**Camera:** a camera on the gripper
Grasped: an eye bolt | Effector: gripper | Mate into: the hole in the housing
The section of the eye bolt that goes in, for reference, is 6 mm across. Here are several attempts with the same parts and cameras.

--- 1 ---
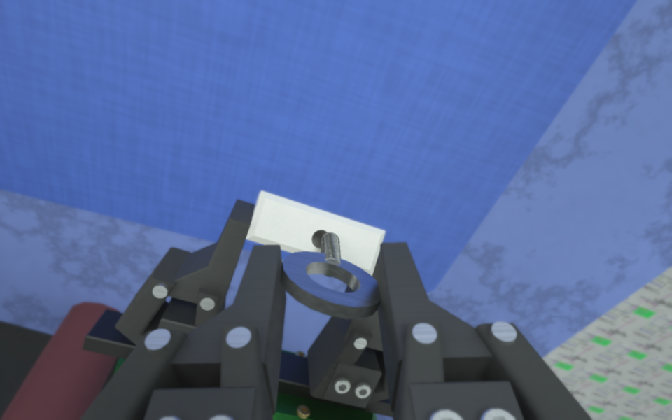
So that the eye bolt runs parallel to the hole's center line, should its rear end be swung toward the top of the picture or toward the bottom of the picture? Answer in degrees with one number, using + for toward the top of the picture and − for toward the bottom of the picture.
17
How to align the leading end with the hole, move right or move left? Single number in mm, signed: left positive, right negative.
3
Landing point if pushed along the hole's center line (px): (329, 240)
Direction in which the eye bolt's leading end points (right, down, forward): [-0.02, -0.29, 0.96]
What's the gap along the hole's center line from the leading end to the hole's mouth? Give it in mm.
Unclear when looking along the axis: roughly 0 to 7 mm. A look from the side would settle it.

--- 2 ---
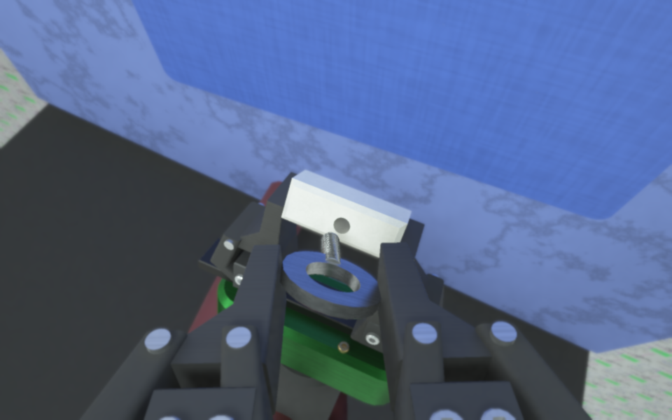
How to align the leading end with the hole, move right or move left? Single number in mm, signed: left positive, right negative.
0
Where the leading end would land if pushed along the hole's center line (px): (341, 225)
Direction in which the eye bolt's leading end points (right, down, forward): [-0.02, -0.29, 0.96]
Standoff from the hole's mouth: 14 mm

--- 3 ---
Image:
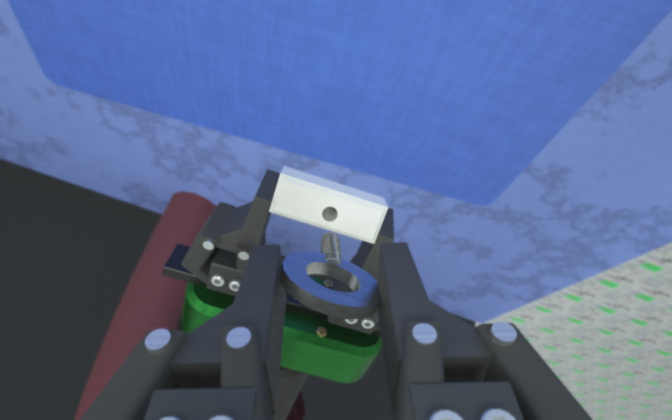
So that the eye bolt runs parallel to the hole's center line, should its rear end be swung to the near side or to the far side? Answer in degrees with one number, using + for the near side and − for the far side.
0
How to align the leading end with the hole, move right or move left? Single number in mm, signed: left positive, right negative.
0
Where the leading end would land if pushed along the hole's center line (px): (329, 214)
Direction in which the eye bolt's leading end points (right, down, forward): [-0.02, -0.29, 0.96]
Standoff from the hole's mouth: 28 mm

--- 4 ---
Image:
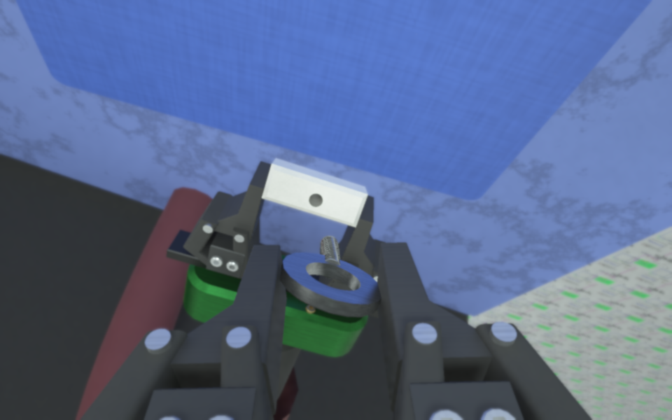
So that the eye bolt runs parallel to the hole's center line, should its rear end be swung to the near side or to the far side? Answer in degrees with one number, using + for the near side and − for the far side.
-3
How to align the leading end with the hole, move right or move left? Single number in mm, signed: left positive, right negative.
6
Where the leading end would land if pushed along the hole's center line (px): (328, 202)
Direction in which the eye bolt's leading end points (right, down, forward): [-0.03, -0.25, 0.97]
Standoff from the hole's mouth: 49 mm

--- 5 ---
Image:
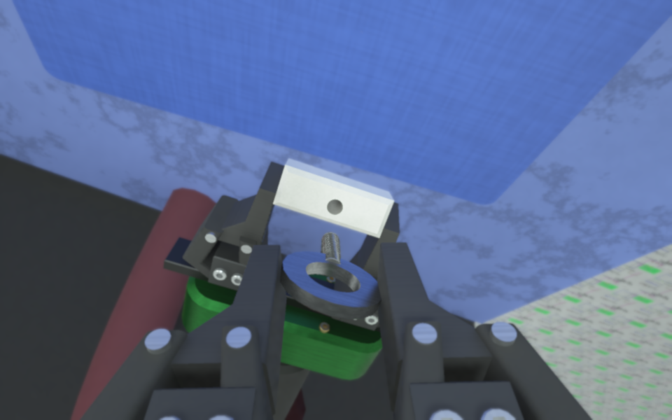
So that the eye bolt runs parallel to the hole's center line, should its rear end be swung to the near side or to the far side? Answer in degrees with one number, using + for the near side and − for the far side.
0
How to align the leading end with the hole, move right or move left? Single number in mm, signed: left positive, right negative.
-2
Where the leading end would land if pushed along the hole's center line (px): (329, 215)
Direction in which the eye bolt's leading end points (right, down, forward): [-0.02, -0.29, 0.96]
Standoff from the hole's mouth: 26 mm
